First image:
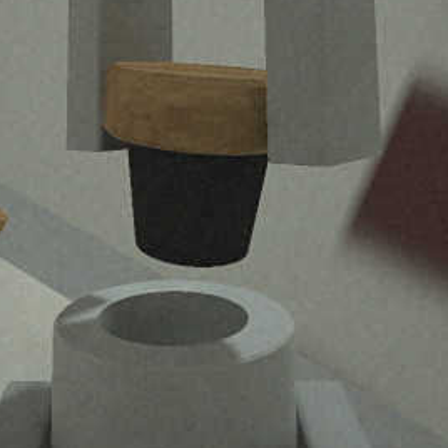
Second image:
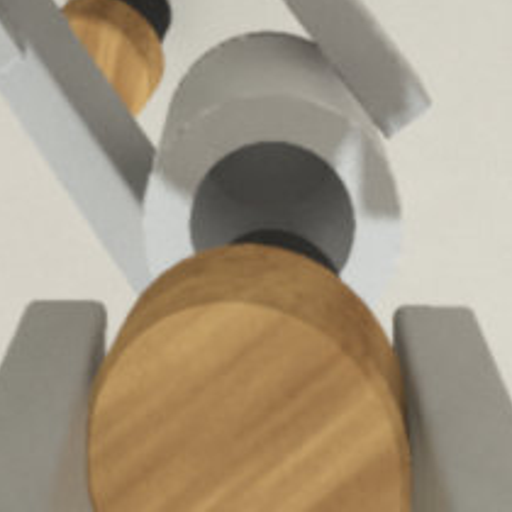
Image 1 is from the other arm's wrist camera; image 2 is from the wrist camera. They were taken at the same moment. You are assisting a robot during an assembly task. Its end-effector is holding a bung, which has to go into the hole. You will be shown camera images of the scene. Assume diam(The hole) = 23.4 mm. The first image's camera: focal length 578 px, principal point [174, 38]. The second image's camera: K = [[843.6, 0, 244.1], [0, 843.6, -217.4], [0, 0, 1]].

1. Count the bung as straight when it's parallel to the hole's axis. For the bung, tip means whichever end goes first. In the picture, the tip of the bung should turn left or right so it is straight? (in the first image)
right

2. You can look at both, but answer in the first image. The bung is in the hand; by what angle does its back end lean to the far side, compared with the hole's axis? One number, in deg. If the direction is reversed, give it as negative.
-7

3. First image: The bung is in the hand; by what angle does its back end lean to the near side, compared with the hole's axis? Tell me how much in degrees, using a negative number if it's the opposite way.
7

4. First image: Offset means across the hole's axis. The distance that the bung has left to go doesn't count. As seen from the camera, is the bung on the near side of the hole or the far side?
far

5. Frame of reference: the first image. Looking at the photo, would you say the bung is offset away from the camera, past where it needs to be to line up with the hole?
Yes
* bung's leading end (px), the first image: [191, 243]
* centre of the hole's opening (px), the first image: [173, 315]
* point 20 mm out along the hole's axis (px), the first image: [172, 184]
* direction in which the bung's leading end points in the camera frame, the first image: [-0.07, 1.00, 0.02]
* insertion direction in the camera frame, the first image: [0.01, 0.99, -0.11]
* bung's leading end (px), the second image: [274, 304]
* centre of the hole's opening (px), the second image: [272, 224]
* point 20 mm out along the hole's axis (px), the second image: [276, 311]
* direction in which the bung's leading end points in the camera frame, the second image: [0.15, 0.07, 0.99]
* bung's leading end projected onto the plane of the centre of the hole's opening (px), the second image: [273, 262]
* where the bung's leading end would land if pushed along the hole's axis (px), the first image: [192, 305]

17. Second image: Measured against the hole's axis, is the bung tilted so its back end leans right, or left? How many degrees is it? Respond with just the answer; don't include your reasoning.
left, 8°
